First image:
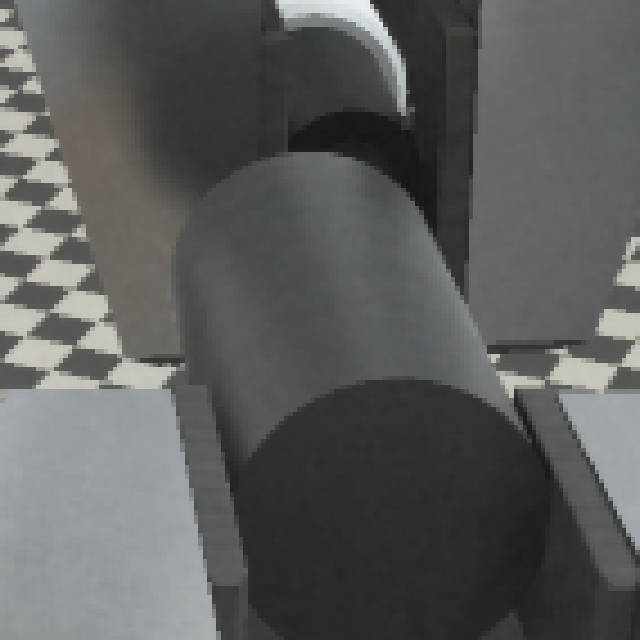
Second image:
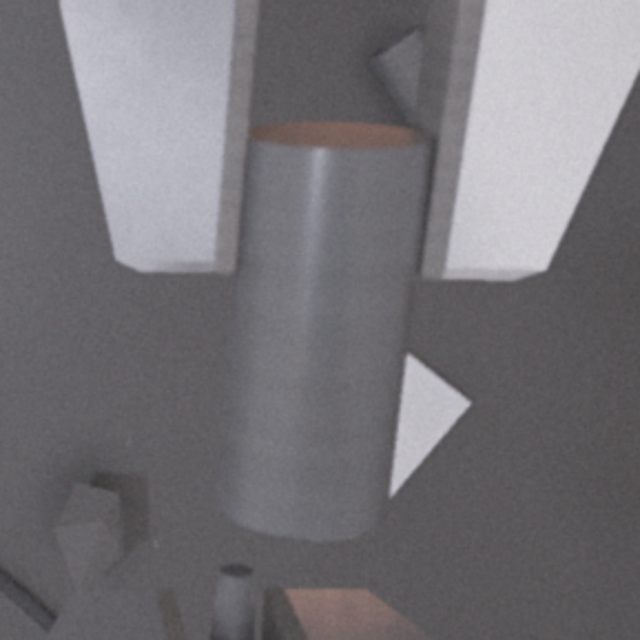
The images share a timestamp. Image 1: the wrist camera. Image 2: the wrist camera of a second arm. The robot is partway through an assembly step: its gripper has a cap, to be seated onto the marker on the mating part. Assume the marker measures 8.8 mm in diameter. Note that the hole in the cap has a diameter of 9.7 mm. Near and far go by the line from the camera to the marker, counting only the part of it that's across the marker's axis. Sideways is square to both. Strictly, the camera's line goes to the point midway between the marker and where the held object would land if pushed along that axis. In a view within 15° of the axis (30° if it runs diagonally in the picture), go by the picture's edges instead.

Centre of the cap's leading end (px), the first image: (301, 275)
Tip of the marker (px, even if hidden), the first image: (379, 241)
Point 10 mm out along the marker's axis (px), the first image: (412, 311)
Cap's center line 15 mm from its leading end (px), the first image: (343, 396)
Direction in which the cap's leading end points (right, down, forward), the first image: [-0.01, -0.39, 0.92]
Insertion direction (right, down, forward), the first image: [-0.02, -0.38, 0.93]
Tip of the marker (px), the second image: (236, 570)
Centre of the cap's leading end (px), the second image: (301, 509)
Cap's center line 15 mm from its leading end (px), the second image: (319, 321)
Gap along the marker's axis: 5 mm
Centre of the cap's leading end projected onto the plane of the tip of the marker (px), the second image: (296, 572)
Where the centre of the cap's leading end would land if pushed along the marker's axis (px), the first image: (287, 238)
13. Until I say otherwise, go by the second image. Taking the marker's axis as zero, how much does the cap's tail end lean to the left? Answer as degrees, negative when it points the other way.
0
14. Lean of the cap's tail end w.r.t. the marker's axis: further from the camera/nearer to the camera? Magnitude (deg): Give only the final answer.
1° further
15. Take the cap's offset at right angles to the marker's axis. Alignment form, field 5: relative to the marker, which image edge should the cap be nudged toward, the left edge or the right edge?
Left edge
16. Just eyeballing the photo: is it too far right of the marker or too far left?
It's too far right.
